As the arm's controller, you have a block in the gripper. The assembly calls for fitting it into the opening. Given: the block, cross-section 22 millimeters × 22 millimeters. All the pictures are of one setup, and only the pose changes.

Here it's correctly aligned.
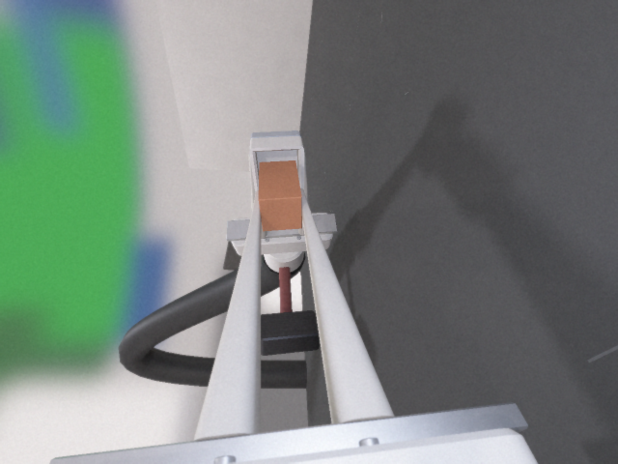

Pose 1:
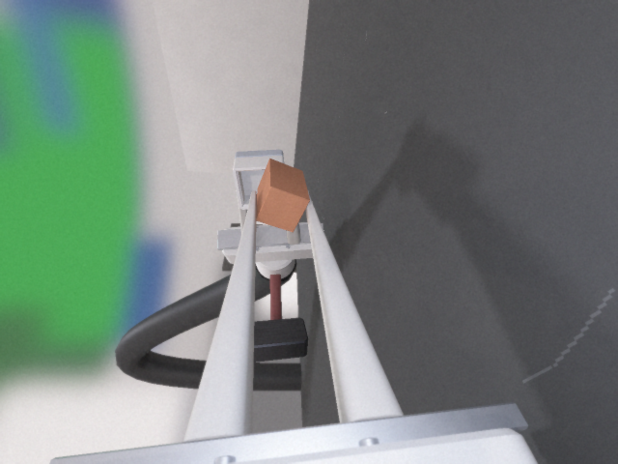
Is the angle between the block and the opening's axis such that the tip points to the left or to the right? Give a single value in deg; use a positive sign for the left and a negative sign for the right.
0
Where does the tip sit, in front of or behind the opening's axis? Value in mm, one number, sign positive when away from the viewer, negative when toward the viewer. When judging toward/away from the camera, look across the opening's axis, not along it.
-12

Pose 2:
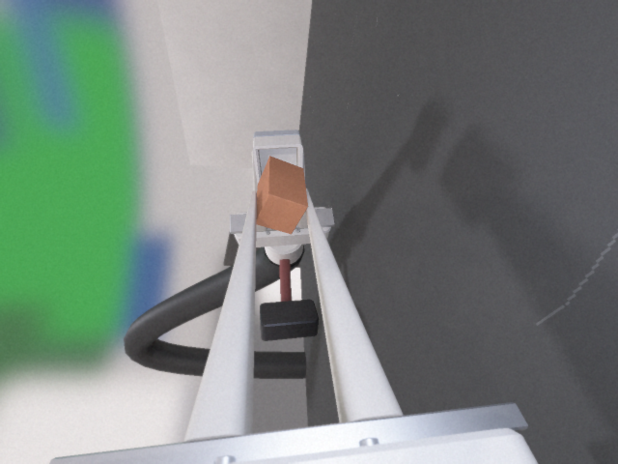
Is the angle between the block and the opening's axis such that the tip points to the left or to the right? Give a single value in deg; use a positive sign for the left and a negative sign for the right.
-2
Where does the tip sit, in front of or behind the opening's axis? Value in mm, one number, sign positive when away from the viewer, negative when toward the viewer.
-7

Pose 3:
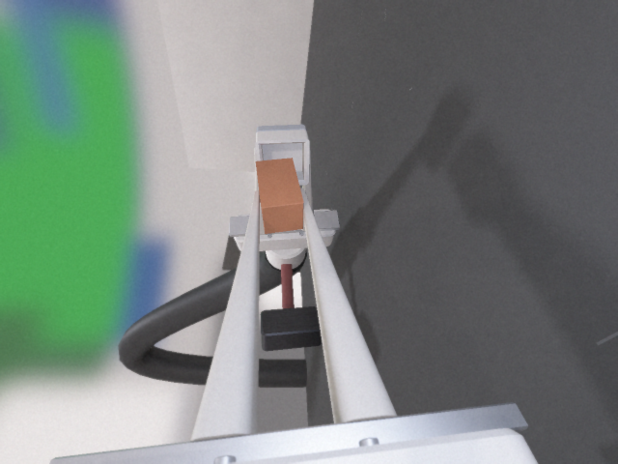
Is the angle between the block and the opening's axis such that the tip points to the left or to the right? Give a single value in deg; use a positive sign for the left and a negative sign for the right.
4
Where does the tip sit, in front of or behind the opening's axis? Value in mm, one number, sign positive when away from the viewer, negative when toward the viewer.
0

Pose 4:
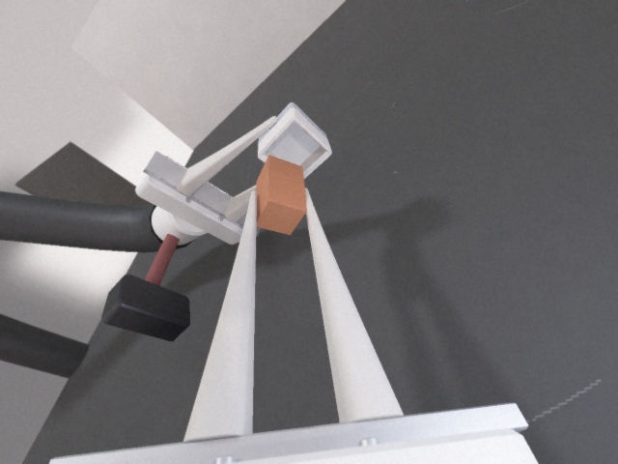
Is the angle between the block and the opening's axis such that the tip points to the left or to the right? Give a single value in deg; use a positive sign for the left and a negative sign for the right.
-2
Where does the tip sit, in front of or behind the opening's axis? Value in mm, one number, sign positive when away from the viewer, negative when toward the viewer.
11

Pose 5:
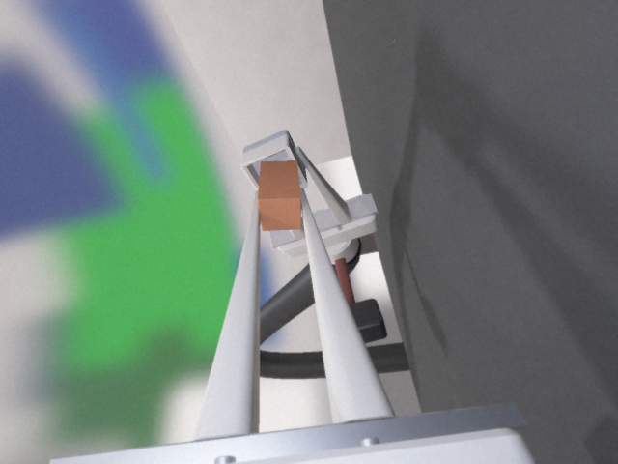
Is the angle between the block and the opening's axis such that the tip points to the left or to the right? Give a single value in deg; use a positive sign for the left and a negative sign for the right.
0
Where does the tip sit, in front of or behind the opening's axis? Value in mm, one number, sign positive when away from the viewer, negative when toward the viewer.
-2

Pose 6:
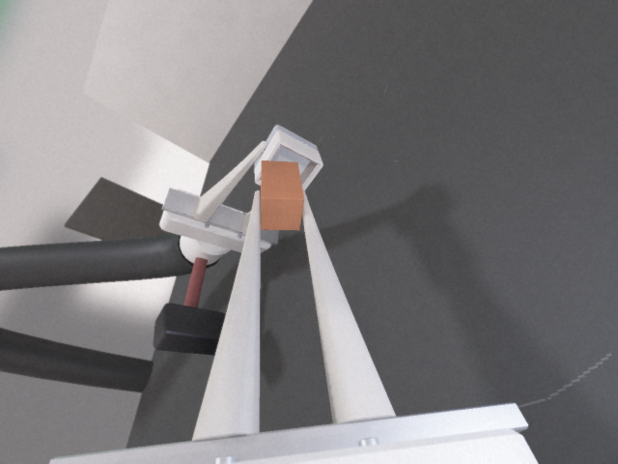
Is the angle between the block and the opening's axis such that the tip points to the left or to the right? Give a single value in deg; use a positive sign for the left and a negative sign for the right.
-2
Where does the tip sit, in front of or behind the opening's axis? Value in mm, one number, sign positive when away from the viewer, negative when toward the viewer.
-1

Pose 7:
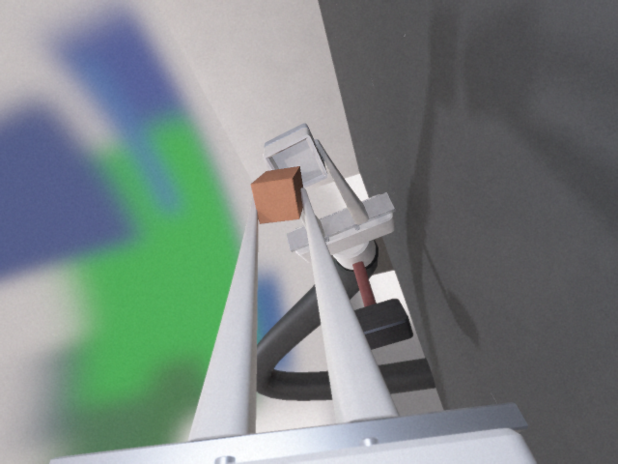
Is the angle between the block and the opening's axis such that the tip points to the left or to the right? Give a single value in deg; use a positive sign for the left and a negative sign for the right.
-8
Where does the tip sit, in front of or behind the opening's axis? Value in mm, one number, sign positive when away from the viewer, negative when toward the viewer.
7
